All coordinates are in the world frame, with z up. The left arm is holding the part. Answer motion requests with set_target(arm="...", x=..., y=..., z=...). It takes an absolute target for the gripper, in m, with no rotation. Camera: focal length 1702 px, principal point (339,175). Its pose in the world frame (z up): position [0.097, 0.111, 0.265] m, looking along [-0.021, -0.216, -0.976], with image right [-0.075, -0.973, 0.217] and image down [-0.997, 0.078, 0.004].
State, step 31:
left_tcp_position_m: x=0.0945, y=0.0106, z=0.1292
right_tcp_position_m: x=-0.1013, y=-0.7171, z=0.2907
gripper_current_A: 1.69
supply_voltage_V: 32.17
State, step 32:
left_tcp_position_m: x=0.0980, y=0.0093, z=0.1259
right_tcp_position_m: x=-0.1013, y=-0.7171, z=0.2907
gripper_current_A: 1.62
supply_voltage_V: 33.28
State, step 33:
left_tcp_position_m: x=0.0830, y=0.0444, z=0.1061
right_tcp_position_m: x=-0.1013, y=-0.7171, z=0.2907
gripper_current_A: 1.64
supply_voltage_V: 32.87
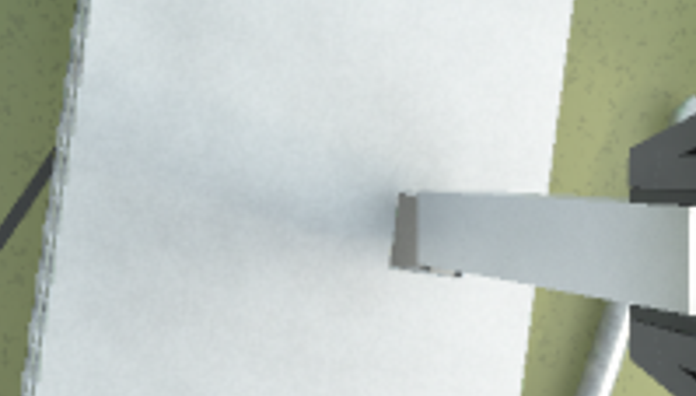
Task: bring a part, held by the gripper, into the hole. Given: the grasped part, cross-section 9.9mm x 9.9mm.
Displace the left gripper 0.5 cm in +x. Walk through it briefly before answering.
Now at x=0.0830, y=0.0444, z=0.1061
Move by x=0.0050, y=0.0000, z=0.0000
x: 0.0830 + 0.0050 = 0.0880
y: 0.0444 + 0.0000 = 0.0444
z: 0.1061 + 0.0000 = 0.1061
Answer: set_target(arm="left", x=0.0880, y=0.0444, z=0.1061)
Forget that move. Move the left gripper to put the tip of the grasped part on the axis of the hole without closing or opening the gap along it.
set_target(arm="left", x=0.0819, y=0.0460, z=0.1061)
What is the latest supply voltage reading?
32.87 V
